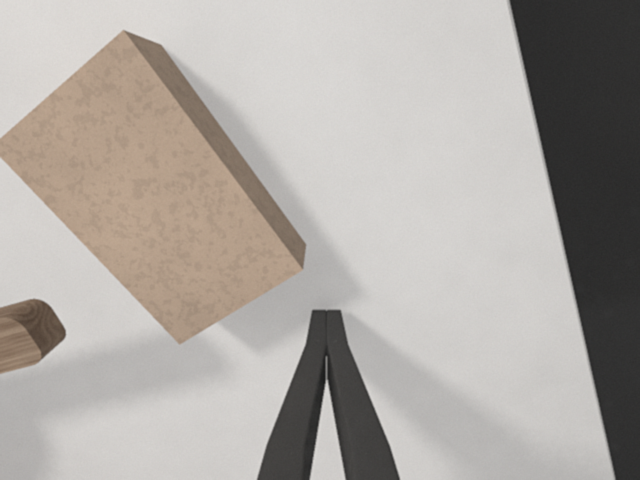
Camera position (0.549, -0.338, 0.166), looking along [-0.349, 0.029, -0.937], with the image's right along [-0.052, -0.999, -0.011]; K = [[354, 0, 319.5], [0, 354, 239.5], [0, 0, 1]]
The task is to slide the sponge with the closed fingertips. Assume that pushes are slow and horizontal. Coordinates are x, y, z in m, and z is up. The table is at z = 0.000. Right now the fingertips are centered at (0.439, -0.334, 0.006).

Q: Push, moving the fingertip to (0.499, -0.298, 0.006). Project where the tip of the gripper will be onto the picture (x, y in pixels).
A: (245, 223)

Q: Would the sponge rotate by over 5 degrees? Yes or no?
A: Yes

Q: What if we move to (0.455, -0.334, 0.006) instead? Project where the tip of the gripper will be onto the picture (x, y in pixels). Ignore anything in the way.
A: (325, 300)
